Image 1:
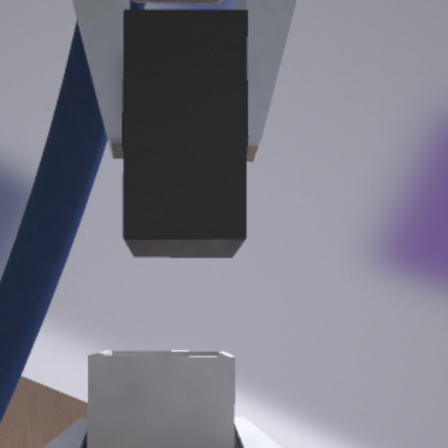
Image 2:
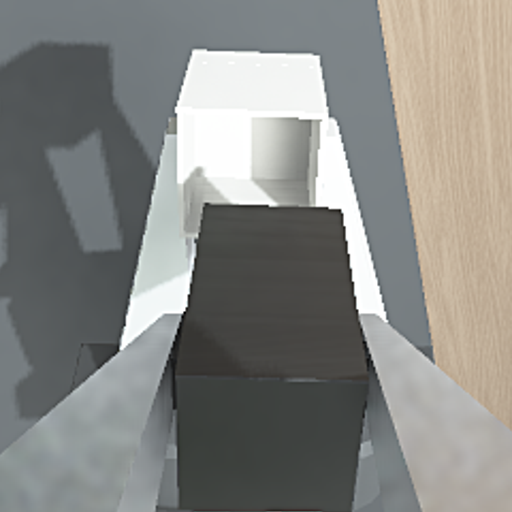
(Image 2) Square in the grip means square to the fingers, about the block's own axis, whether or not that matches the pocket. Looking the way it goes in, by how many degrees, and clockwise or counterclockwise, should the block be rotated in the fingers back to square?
It should be rotated 2° counterclockwise back to square.

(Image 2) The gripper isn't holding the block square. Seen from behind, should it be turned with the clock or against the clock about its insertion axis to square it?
It should be turned against the clock.

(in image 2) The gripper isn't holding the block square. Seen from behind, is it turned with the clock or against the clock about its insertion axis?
It's turned with the clock.

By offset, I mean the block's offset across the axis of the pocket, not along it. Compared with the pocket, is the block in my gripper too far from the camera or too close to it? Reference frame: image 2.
It's too far from the camera.

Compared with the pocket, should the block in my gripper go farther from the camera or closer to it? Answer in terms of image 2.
It should go closer to the camera.

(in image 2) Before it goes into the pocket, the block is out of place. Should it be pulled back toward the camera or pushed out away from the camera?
Pulled back

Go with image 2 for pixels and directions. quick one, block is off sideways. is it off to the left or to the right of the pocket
to the right

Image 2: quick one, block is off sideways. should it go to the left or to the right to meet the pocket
to the left

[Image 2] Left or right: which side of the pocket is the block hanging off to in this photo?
right
